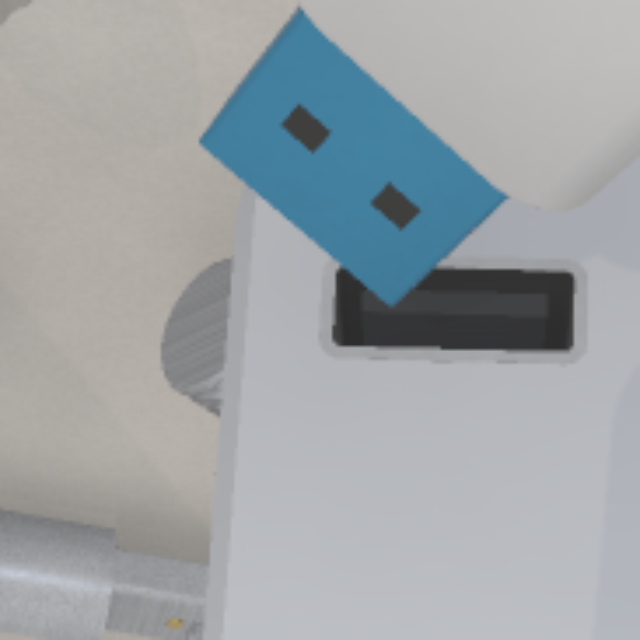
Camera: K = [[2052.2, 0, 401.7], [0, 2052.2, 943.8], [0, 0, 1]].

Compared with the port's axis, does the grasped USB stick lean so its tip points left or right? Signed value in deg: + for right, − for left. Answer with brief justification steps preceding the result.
Tip at (314, 199)
10 mm back along its center line: (418, 85)
If it were straight, that would be at (300, 54)
The difference has a component of 115.6 px right
At about 22.55 px/mm, that's 115.6 / 22.55 = 5.1 mm
Its tail end leans asin(5.1 / 10) = 31° that way, so its tip points left
Final answer: -31
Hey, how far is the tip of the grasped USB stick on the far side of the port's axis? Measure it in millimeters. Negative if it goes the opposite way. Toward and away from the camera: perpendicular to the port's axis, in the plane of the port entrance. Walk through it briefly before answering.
Tip at (314, 199), port at (453, 308)
Gap along the axis ≈ 6.7 mm
Pushed straight in, it lands at (321, 282)
Its miss has a component of 32.0 px farther from the camera
Scale that way ≈ 16.67 px/mm
Offset = 32.0 / 16.67 = 1.9 mm
Final answer: +1.9
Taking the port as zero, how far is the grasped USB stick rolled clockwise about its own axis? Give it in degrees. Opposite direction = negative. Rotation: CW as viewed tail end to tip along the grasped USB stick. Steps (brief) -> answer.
Across its tip, its midline runs from (216, 115) to (408, 281)
Matched to the port, that would run from (202, 155) to (420, 241)
So it's rolled about 24° clockwise
Final answer: +24
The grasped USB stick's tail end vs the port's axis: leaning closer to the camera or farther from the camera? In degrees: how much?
Closer, 5 degrees
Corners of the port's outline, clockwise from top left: (336, 265), (574, 271), (573, 352), (331, 346)
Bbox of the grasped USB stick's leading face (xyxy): [195, 86, 426, 311]
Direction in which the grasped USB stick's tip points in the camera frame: [-0.50, 0.21, 0.84]
